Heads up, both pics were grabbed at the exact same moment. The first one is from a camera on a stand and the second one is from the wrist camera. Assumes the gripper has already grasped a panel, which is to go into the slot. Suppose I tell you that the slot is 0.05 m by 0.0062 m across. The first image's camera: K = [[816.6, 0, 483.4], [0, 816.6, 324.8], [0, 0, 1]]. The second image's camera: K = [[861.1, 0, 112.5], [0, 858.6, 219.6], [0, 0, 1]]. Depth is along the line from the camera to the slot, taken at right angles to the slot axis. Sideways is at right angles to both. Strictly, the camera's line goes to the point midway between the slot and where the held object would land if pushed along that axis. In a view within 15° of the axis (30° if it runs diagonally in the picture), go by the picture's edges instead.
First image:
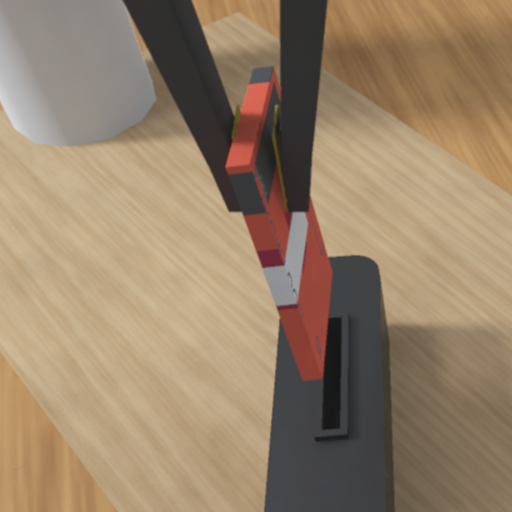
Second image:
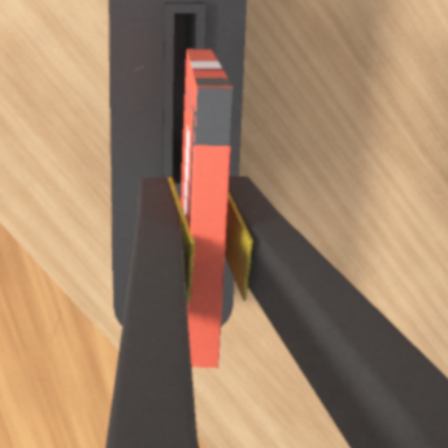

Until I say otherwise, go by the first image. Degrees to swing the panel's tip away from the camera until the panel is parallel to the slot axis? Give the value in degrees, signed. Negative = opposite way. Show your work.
Tip at (318, 323)
50 mm back along its center line: (278, 196)
If it were straight, that would be at (290, 206)
The difference has a component of 13.3 px away from the camera
At about 2.34 px/mm, that's 13.3 / 2.34 = 5.7 mm
Its rear end leans asin(5.7 / 50) = 7° that way, so its tip points towards the camera
=> +7

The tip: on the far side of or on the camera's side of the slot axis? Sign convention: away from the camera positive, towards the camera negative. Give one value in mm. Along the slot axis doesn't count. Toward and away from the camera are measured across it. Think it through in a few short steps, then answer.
The first image: tip at (318, 323), slot at (332, 370)
The second image: tip at (194, 148), slot at (183, 101)
Let g be the gap along the axis, d the offset away from the first image's camera, and s the offset to the right in the first image
s ≈ -0.8 mm
In the first image it looks 15.8 mm out along the axis: 0.62 g + 0.78 d = 15.8
In the second image it looks 12.1 mm out along the axis: 0.25 g - 0.95 d + 0.17 s = 12.1
Solving: g = 31.3 mm, d = -4.6 mm
=> -4.6

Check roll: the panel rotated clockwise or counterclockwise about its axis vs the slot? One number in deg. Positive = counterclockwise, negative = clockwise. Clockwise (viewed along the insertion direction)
-1

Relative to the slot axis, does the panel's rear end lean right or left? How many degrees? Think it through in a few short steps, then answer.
Tip at (318, 323)
50 mm back along its center line: (278, 196)
If it were straight, that would be at (290, 206)
The difference has a component of 10.0 px left
At about 3.67 px/mm, that's 10.0 / 3.67 = 2.7 mm
Its rear end leans asin(2.7 / 50) = 3° that way, so its tip points right
=> left, 3°
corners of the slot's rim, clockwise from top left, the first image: (325, 318), (342, 316), (340, 428), (321, 430)
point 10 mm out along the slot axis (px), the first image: (328, 352)
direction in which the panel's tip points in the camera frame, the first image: [0.09, 0.71, 0.70]
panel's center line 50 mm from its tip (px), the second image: (202, 196)
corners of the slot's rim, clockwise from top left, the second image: (173, 13), (196, 12), (192, 183), (171, 183)
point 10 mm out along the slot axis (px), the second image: (186, 110)
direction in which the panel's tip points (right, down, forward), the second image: [0.06, -0.27, 0.96]
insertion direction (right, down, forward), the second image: [-0.02, -0.37, 0.93]
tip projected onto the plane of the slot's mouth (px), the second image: (183, 117)
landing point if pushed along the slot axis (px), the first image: (332, 380)

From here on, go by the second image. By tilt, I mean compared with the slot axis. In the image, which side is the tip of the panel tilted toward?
Right

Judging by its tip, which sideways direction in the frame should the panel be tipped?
Left

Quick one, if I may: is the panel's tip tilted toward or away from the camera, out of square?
Away

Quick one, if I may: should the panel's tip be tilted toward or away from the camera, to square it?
Toward
